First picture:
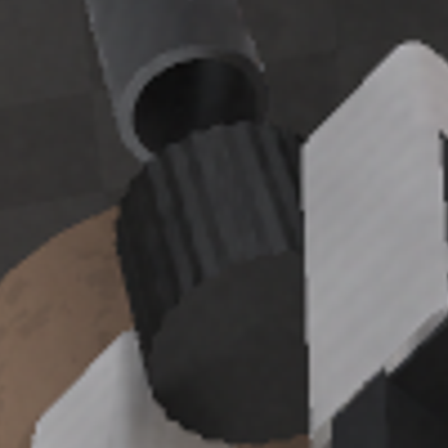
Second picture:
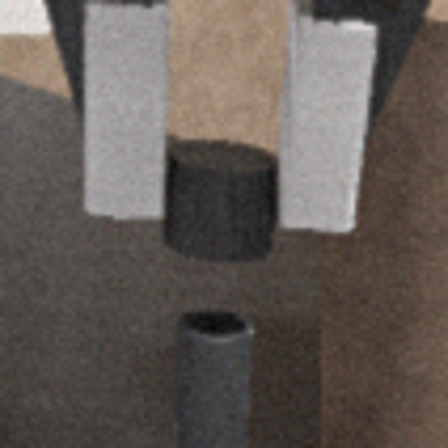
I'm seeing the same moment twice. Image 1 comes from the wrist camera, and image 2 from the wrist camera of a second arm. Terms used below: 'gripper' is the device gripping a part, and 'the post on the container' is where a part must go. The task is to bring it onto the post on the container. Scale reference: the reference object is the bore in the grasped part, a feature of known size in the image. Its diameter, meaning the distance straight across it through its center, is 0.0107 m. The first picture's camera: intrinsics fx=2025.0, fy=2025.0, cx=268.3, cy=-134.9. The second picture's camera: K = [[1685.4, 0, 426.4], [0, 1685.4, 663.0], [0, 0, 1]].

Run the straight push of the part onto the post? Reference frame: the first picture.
Yes. It's lined up and straight, so slide it straight on.
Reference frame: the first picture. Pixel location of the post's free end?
[195, 112]
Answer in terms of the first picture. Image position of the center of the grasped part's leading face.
[230, 217]
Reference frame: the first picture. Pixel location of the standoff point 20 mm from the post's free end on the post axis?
[261, 316]
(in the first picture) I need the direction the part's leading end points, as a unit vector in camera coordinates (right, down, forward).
[-0.22, -0.49, 0.85]
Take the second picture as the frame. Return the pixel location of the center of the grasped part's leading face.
[217, 244]
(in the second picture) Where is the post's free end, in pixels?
[214, 323]
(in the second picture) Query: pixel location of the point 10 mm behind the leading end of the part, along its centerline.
[222, 167]
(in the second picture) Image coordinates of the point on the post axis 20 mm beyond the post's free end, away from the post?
[220, 175]
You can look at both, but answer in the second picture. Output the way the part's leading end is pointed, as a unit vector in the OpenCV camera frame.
[-0.12, 0.84, 0.53]
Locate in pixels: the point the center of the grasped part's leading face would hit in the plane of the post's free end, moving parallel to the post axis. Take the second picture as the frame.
[214, 323]
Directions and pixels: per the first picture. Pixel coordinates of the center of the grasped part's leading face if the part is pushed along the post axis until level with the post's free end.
[196, 113]
